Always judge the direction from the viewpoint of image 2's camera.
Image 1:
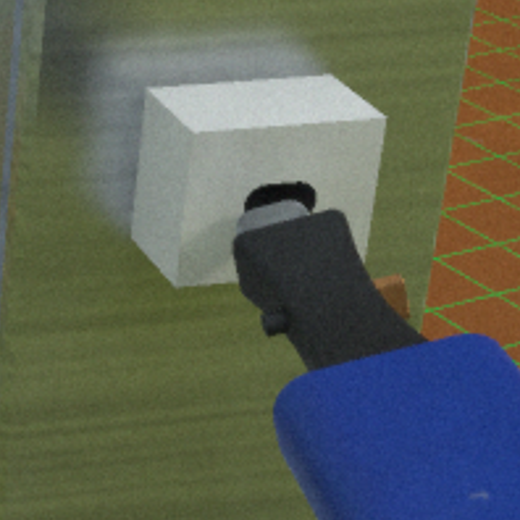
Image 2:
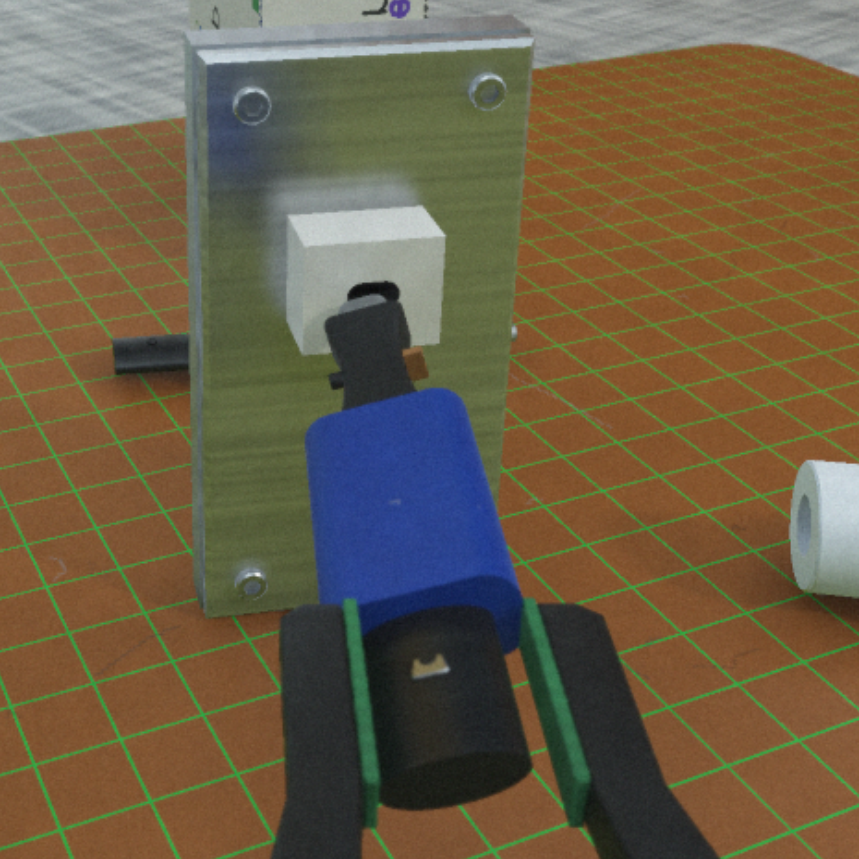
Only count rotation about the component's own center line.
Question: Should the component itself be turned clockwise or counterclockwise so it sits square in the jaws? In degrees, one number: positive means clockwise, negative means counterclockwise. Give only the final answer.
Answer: 17
